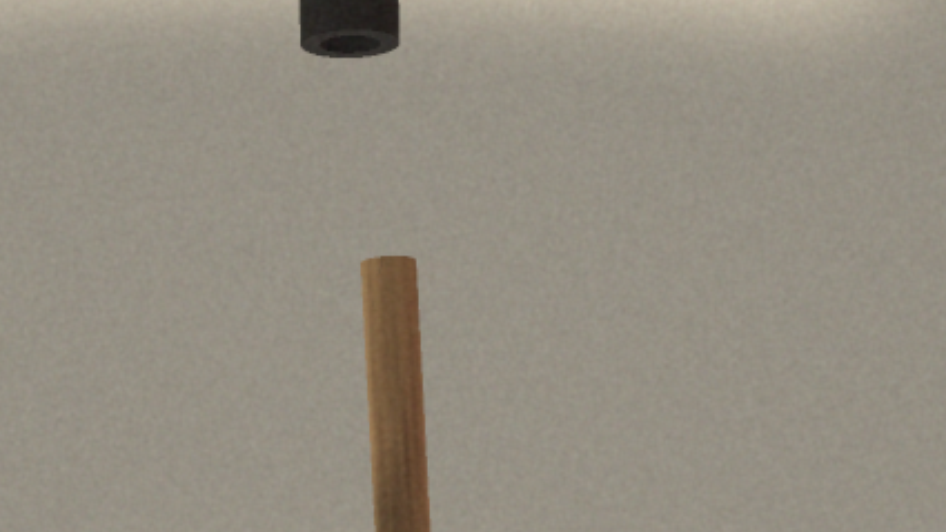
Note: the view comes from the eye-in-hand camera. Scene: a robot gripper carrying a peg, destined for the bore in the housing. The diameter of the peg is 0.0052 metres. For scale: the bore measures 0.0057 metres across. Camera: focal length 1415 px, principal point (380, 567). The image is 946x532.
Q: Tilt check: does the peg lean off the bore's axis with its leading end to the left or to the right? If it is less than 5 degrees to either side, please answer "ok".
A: ok
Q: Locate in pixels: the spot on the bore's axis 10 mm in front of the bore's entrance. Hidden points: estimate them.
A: (354, 154)
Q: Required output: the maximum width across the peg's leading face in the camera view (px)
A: 56 px
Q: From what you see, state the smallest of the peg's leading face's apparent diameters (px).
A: 12 px
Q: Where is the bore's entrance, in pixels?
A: (350, 44)
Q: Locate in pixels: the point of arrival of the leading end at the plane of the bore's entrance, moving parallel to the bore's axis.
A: (381, 42)
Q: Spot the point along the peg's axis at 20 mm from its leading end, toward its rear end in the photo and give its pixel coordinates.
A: (399, 475)
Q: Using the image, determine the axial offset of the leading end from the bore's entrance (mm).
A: 20.0 mm
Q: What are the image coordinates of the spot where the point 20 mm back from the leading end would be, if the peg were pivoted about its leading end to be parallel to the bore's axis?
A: (394, 476)
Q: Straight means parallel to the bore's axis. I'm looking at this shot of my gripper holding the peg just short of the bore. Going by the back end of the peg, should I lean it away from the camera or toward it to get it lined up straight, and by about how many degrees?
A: Away from the camera, 4.6°
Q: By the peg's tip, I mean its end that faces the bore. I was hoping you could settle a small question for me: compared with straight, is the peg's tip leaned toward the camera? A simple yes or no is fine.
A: No
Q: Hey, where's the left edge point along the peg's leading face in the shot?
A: (360, 263)
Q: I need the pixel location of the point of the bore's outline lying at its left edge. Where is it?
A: (319, 45)
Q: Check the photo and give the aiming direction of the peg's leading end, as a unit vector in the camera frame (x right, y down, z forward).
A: [-0.05, -1.00, -0.01]
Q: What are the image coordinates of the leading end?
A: (388, 261)
